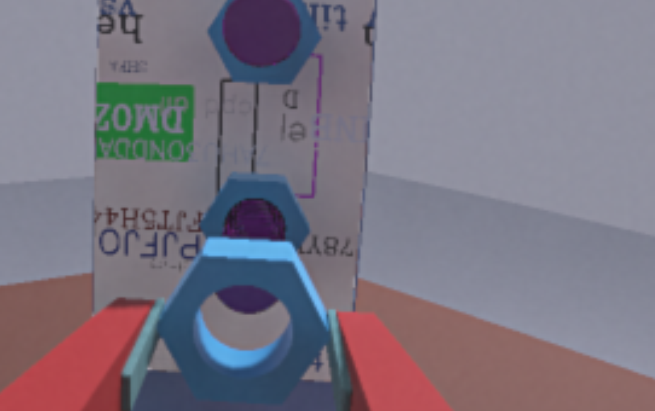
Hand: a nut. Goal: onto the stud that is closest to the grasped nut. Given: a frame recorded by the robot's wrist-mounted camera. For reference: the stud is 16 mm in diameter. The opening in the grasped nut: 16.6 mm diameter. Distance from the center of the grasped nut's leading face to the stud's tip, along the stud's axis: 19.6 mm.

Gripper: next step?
It's lined up and straight, so push it straight on.
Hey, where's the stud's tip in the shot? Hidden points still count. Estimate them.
(248,279)
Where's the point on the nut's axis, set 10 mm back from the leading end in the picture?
(243,325)
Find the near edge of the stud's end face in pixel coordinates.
(252,245)
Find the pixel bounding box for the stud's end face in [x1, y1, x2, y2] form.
[213, 245, 283, 312]
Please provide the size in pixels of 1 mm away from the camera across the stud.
4.7
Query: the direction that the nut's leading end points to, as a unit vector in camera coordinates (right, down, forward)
[0.09, -0.27, 0.96]
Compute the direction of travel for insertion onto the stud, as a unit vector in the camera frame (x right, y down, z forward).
[0.09, -0.27, 0.96]
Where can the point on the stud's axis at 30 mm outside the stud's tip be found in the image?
(243,326)
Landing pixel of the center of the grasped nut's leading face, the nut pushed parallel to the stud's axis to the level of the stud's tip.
(249,279)
